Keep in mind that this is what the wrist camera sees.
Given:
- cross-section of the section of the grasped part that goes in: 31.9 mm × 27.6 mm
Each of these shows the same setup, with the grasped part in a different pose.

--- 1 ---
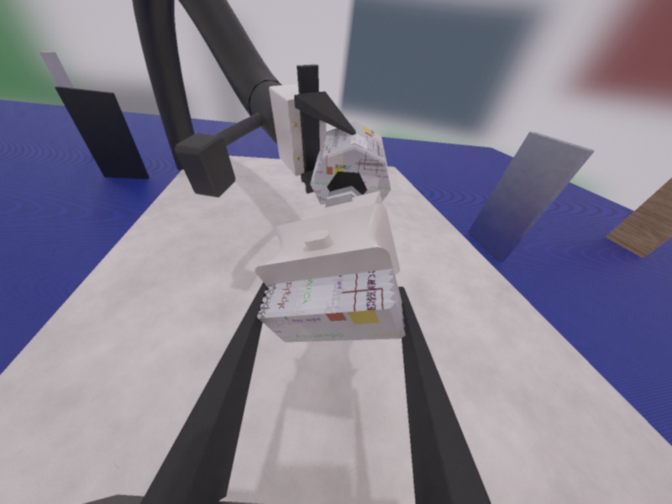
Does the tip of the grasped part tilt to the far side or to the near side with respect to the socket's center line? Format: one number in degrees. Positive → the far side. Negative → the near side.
+3.3
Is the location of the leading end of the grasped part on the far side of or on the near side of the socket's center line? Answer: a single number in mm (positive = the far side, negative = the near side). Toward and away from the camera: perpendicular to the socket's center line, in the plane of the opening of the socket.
-8
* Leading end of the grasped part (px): (347, 202)
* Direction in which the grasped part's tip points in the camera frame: [0.12, -0.70, 0.70]

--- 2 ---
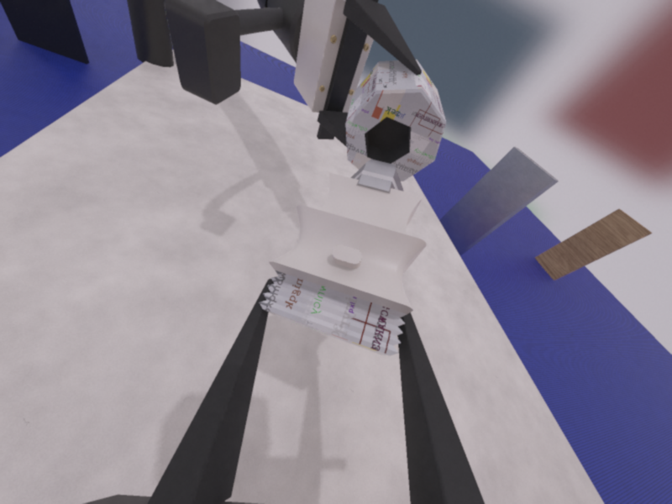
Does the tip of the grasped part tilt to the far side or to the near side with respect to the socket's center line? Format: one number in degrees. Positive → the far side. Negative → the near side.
-9.2
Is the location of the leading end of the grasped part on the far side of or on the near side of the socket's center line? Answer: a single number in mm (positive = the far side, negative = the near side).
+2
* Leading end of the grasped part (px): (379, 176)
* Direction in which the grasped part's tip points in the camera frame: [0.33, -0.87, 0.38]

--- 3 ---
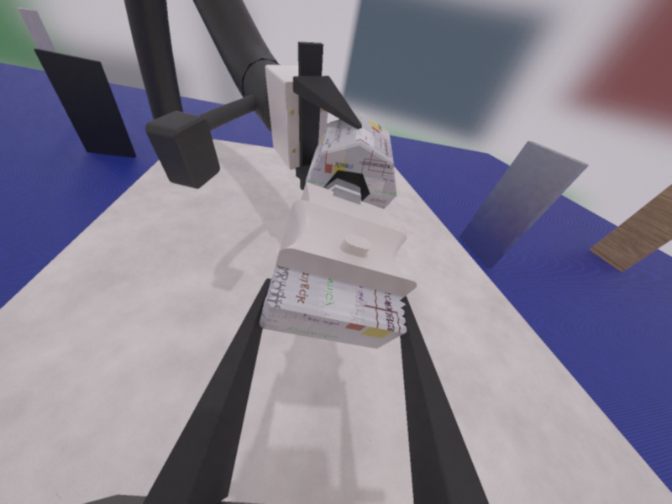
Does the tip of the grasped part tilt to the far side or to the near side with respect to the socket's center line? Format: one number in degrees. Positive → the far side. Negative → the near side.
-0.1
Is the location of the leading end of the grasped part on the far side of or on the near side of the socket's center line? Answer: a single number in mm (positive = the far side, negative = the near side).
-2
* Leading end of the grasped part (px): (340, 195)
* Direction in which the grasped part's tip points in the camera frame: [0.05, -0.76, 0.64]

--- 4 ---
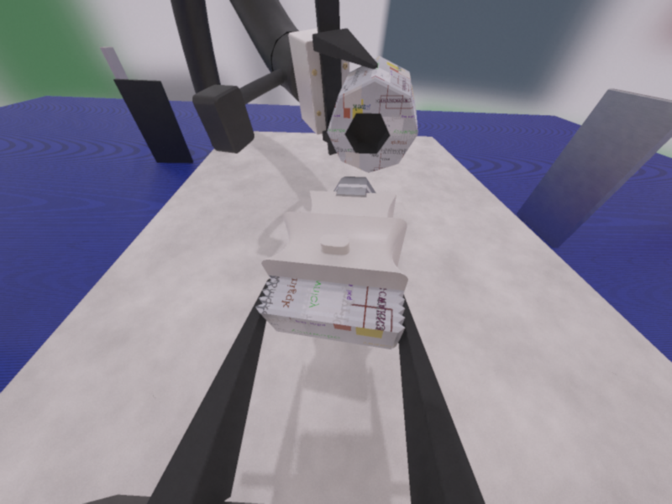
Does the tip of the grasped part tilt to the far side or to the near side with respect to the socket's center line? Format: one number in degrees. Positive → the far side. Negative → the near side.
0.0
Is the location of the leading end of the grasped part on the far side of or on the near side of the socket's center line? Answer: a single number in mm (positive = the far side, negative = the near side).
+15
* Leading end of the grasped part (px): (355, 191)
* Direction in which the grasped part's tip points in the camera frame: [0.17, -0.79, 0.59]

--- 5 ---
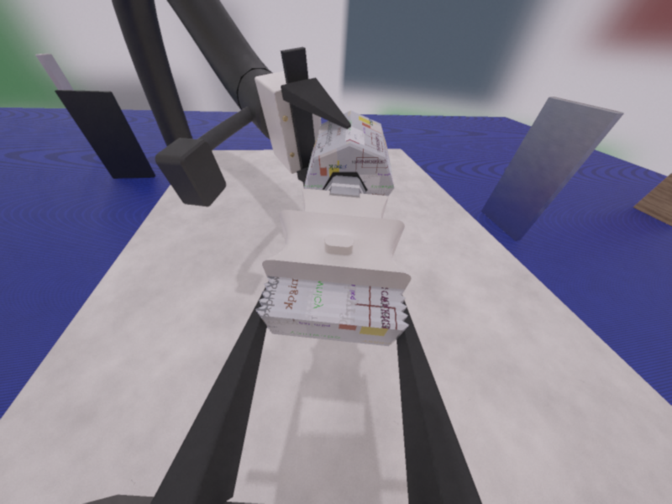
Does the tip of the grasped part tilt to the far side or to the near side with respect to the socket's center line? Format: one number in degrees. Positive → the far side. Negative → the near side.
-0.5
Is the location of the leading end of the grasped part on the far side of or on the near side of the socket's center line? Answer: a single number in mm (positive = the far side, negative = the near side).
-9
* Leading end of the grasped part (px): (345, 191)
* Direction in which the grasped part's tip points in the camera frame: [0.09, -0.79, 0.60]

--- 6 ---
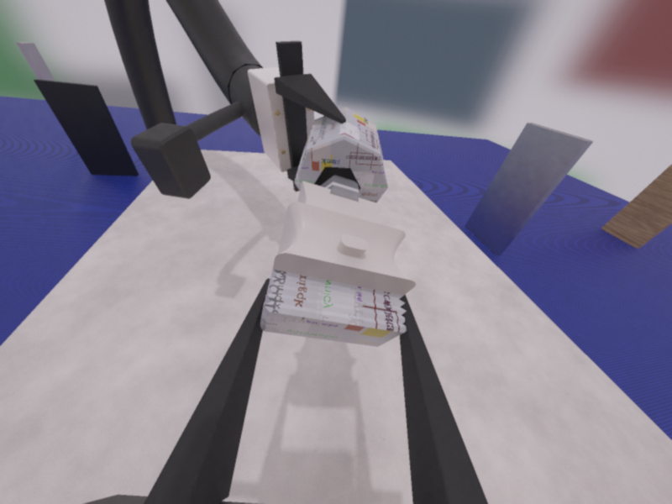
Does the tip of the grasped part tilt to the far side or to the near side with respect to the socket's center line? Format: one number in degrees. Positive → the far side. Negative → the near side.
-2.3
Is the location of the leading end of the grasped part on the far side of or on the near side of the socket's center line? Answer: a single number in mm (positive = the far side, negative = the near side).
-2
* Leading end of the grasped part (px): (338, 191)
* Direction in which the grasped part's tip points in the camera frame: [0.04, -0.79, 0.61]

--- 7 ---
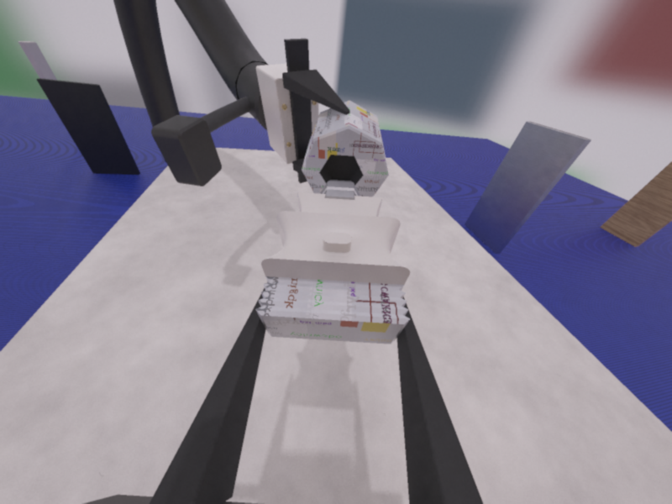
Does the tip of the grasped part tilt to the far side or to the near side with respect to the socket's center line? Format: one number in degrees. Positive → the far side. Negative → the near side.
0.0
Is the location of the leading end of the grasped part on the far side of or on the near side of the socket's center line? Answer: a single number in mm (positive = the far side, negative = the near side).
0
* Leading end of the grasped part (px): (340, 195)
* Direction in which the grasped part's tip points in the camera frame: [0.05, -0.76, 0.64]

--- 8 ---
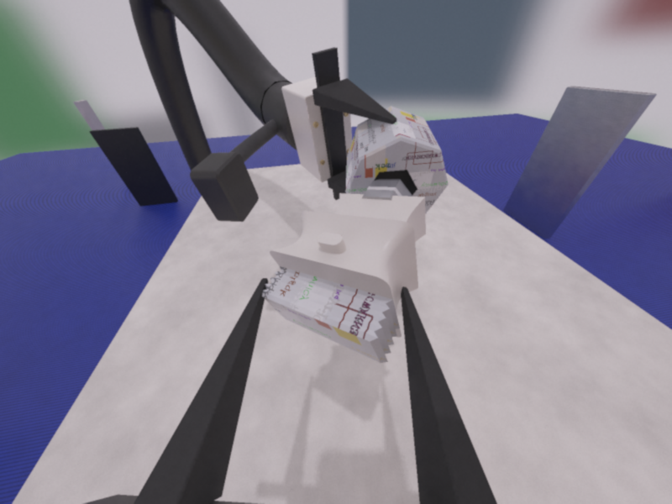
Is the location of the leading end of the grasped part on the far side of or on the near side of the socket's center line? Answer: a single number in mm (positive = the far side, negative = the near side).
-2
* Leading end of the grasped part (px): (391, 195)
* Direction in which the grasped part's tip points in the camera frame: [0.46, -0.73, 0.50]
